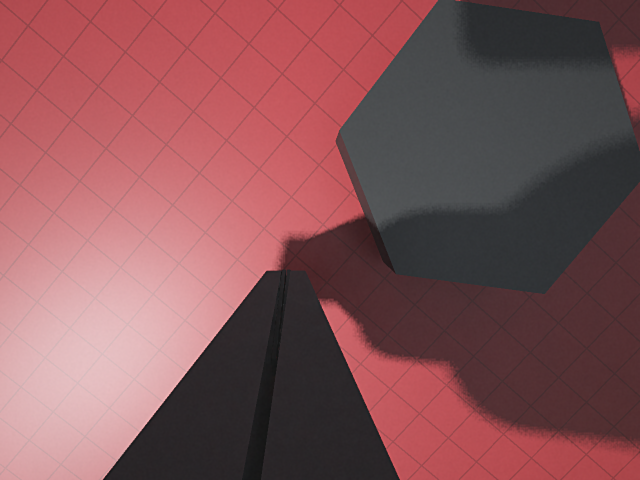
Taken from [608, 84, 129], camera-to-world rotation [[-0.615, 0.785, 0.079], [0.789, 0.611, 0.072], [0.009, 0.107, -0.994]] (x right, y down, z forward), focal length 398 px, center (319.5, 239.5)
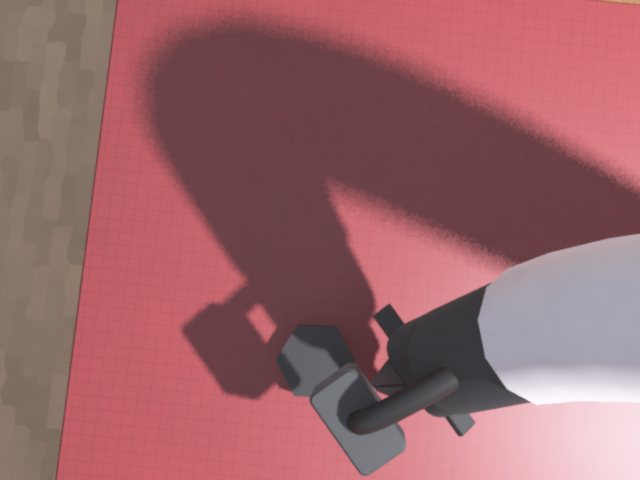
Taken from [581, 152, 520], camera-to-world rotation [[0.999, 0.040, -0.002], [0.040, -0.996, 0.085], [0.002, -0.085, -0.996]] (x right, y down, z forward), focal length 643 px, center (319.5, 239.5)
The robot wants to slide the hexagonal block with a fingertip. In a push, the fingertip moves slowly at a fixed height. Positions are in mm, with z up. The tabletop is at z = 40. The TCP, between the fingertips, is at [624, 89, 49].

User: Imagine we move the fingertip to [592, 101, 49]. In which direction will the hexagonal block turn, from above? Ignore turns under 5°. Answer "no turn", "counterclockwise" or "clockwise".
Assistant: no turn

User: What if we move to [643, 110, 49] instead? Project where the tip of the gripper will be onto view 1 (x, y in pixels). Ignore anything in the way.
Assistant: [312, 403]

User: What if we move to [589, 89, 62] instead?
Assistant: [410, 126]

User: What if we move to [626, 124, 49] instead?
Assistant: [410, 384]
